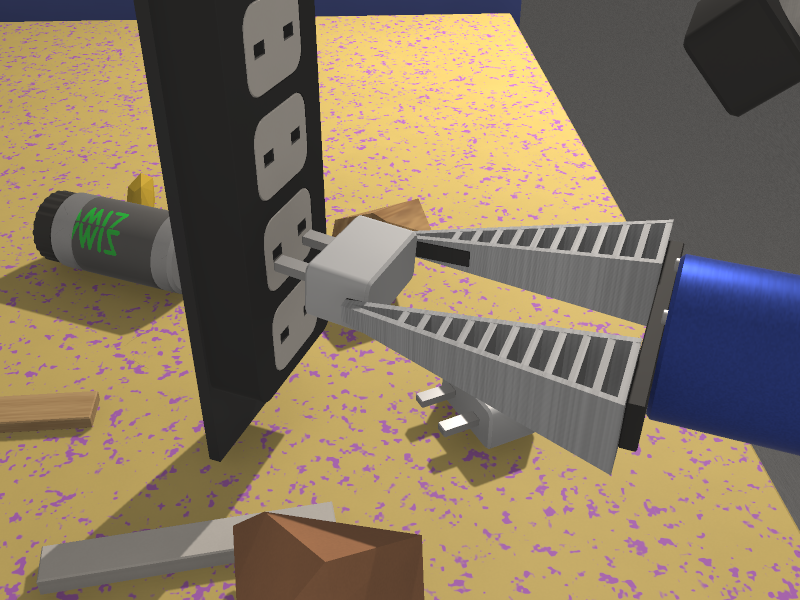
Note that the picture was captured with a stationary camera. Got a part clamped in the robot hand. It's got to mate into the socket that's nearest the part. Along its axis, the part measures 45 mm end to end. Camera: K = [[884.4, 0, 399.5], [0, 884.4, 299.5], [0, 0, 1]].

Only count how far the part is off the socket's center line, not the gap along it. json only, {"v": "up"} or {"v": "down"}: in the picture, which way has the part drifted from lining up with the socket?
{"v": "down"}
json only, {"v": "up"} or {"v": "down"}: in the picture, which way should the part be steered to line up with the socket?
{"v": "up"}
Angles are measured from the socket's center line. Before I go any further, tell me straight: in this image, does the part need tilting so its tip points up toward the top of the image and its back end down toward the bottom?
No
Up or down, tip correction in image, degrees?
Down 5.5°
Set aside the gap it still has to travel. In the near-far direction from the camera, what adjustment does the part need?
Move it farther from the camera.
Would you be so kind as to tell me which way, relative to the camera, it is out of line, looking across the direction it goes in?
Toward the camera
